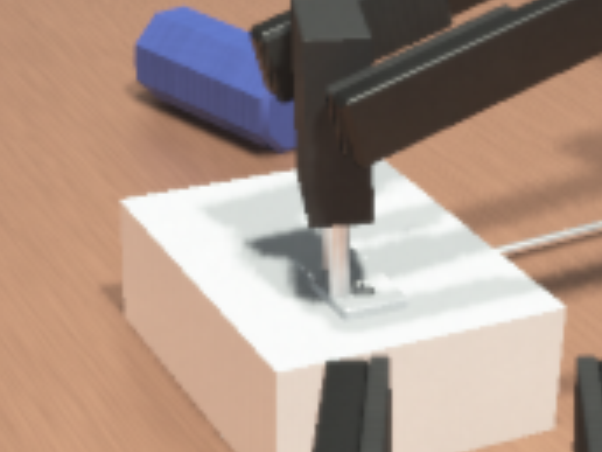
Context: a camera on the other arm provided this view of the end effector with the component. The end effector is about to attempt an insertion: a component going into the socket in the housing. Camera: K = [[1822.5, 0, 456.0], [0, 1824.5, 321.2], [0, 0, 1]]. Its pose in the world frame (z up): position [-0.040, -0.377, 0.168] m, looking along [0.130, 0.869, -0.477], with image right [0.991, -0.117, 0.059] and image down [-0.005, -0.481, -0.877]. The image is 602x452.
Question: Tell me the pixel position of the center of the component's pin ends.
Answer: [336, 278]
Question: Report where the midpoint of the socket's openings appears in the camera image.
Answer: [349, 276]
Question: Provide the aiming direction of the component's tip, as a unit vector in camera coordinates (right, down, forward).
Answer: [-0.01, 0.87, 0.50]
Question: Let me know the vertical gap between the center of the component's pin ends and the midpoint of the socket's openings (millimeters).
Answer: 0
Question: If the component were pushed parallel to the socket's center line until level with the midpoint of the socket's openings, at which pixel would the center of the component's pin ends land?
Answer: [336, 280]
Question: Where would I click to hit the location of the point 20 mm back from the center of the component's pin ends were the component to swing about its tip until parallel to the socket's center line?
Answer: [340, 150]
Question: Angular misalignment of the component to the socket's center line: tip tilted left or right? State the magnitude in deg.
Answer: 3° right
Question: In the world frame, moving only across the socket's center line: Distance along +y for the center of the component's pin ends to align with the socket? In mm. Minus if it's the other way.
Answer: 1
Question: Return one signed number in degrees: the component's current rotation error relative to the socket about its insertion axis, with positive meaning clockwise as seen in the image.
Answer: 20
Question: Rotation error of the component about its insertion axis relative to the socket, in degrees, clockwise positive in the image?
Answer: +20
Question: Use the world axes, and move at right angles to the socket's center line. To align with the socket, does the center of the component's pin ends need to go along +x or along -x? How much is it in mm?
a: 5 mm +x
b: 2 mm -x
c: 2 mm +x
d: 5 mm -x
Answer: c
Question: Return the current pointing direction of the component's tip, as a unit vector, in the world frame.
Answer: [0.05, 0.02, -1.00]
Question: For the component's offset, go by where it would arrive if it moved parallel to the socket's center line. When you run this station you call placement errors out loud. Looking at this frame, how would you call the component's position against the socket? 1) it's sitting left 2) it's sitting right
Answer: 1
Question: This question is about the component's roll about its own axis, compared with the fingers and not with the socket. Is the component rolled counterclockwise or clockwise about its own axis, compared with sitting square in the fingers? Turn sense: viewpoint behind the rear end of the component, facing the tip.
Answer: Clockwise
